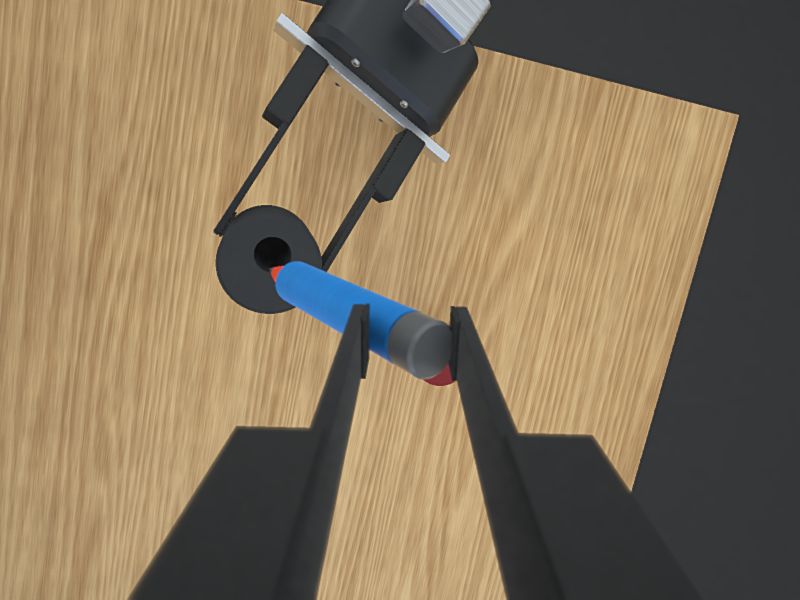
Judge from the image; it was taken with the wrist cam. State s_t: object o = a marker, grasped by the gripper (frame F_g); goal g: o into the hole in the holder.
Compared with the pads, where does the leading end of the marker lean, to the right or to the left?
left
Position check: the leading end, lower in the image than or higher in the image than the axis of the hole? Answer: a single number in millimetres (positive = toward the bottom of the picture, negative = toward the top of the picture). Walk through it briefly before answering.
Leading end at [271, 269], hole at [272, 254]
Gap along the axis ≈ 25.6 mm
Pushed straight in, it lands at [269, 258]
Its miss has a component of 3.1 px toward the bottom of the picture
Scale that way ≈ 1.94 px/mm
Offset = 3.1 / 1.94 = 1.6 mm
Answer: 1.6
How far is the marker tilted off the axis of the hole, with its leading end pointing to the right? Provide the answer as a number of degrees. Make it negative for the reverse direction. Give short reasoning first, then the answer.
Leading end at [271, 269]
50 mm back along its center line: [324, 296]
If it were straight, that would be at [274, 301]
The difference has a component of 50.8 px to the right
At about 2.75 px/mm, that's 50.8 / 2.75 = 18.5 mm
Its rear end leans asin(18.5 / 50) = 22° that way, so its leading end points to the left
Answer: -22
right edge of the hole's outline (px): [291, 253]
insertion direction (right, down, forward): [-0.28, -0.29, 0.91]
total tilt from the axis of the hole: 22 deg
